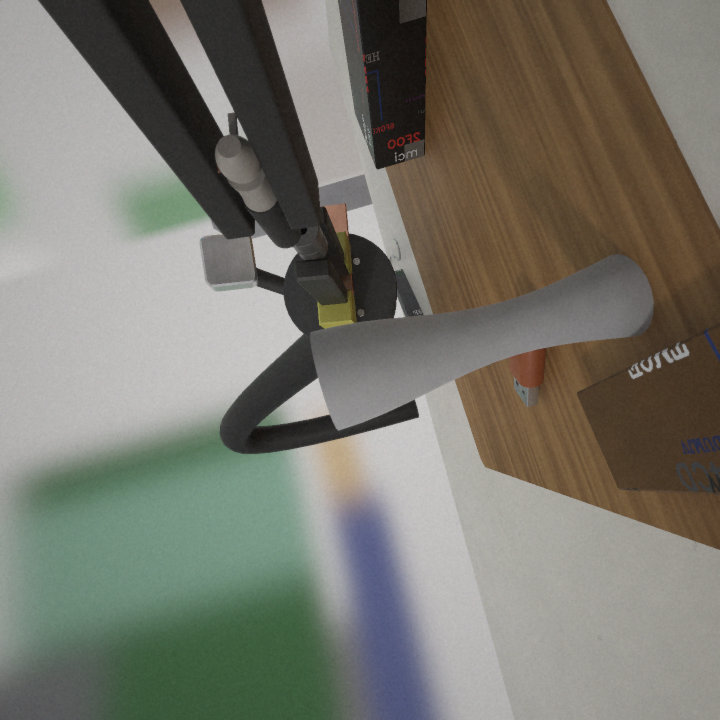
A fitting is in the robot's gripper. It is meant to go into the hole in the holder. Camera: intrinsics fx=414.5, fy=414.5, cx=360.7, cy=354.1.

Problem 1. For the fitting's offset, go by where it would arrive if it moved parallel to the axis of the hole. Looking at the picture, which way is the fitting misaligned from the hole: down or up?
Down
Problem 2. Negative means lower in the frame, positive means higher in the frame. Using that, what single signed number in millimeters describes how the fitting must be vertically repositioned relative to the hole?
+9.8 mm
